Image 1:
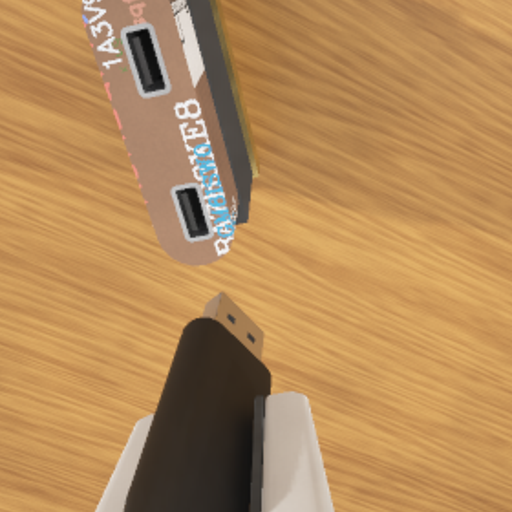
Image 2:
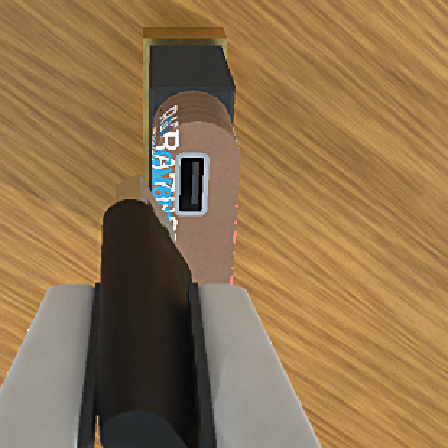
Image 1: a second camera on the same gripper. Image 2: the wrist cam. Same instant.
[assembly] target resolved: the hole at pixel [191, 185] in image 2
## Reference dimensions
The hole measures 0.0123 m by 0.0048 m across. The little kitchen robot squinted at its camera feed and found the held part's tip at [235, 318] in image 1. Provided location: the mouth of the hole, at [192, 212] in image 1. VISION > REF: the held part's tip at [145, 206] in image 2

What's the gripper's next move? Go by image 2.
Swing the held part's tail end 3° towards the camera, pivoting on its tip. Twist it 29° clockwise, as seen from its tail end. Shift the held part 9 mm right and 11 mm away from the camera. Then slide it straight in.

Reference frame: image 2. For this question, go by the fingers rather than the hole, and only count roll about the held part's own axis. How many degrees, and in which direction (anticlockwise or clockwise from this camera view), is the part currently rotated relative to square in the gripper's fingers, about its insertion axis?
29°, anticlockwise

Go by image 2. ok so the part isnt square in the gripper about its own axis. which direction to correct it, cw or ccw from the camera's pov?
cw
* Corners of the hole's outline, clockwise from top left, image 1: [175, 190], [195, 186], [210, 234], [190, 238]
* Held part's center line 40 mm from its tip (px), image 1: [201, 486]
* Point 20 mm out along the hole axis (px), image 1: [180, 255]
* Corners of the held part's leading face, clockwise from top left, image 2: [114, 185], [139, 172], [174, 228], [150, 239]
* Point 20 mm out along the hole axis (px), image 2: [197, 232]
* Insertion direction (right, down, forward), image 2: [0.00, -0.49, 0.87]
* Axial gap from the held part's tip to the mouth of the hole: 30 mm
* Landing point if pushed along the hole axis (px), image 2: [145, 138]
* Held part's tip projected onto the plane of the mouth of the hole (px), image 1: [243, 244]
